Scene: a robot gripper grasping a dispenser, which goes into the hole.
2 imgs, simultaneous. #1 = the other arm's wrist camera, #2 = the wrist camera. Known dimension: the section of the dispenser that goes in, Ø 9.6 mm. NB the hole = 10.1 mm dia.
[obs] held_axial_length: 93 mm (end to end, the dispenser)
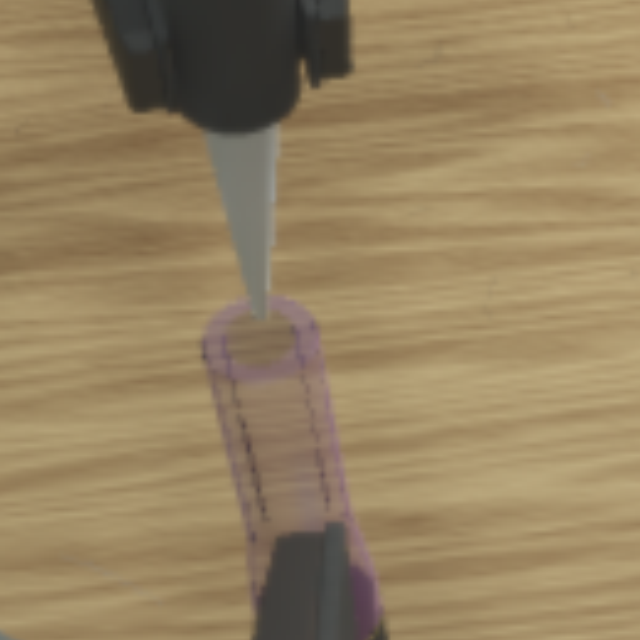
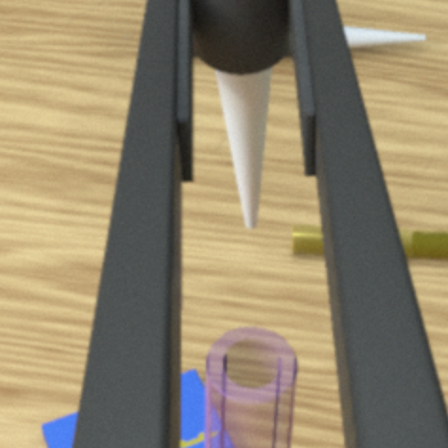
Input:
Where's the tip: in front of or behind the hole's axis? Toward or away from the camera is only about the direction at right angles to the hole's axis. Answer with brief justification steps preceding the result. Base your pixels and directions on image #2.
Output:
Image #2: tip at [251, 224], hole at [252, 363]
Image #1: tip at [260, 314], hole at [259, 337]
Let g be the gap along the axis, d the offset away from image #2's camera, and s the offset to the right in image #2
s ≈ -1.3 mm
In image #2 it looks 22.5 mm out along the axis: 0.59 g + 0.81 d = 22.5
In image #1 it looks 2.8 mm out along the axis: 0.65 g - 0.76 d + 0.03 s = 2.8
Solving: g = 19.9 mm, d = 13.3 mm
Final answer: Behind
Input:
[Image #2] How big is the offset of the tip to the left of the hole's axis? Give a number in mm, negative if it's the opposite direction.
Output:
+1.3
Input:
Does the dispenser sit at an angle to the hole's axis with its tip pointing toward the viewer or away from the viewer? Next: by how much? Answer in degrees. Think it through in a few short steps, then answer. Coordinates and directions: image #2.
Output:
If it were straight, the dispenser would be seen about 42° from end-on
It's seen about 43° from end-on
Its tail end leans 43 - 42 = 1° away from the viewer, so its tip points toward the viewer
Final answer: Toward, 1 degree
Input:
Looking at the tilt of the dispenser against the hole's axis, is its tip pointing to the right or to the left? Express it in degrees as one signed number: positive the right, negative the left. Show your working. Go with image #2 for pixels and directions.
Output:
Tip at [251, 224]
30 mm back along its center line: [244, 91]
If it were straight, that would be at [257, 94]
The difference has a component of 13.0 px to the left
At about 6.34 px/mm, that's 13.0 / 6.34 = 2.1 mm
Its tail end leans asin(2.1 / 30) = 4° that way, so its tip points to the right
Final answer: +4
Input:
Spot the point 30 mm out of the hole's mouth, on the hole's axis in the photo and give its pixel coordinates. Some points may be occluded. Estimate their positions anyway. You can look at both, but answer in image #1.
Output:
[225, 183]
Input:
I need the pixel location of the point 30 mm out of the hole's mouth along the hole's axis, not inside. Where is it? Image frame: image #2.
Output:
[258, 245]
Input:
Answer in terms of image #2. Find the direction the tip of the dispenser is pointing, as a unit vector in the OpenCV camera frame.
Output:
[0.05, 0.82, 0.57]
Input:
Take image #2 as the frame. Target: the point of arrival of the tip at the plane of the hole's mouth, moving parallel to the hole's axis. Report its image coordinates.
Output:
[247, 300]
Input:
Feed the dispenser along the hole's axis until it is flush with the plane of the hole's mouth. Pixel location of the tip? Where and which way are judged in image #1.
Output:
[281, 412]
